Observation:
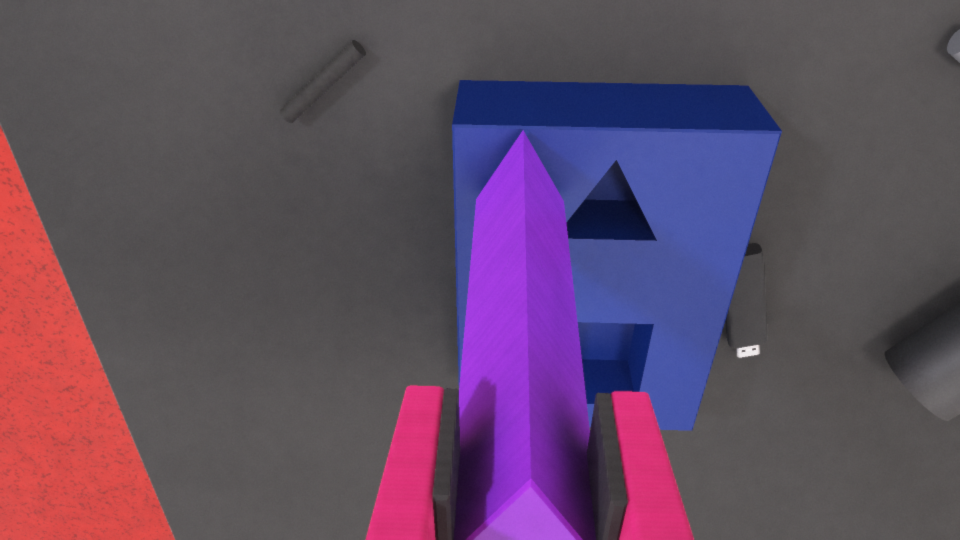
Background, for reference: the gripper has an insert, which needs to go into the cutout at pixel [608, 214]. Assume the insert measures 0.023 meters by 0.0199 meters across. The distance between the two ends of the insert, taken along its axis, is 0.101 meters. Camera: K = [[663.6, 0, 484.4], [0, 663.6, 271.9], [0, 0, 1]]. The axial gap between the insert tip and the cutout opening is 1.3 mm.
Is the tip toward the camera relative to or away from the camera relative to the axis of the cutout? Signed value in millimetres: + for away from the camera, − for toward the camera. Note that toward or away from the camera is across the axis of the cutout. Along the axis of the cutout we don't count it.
-16
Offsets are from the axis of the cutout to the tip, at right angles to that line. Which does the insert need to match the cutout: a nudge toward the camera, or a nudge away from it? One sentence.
It needs a nudge away from the camera.
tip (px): (520, 176)
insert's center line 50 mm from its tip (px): (522, 301)
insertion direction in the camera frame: [0.03, -0.60, 0.80]
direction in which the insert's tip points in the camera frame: [0.04, -0.60, 0.80]
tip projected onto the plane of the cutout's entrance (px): (520, 174)
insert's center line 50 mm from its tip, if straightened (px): (523, 301)
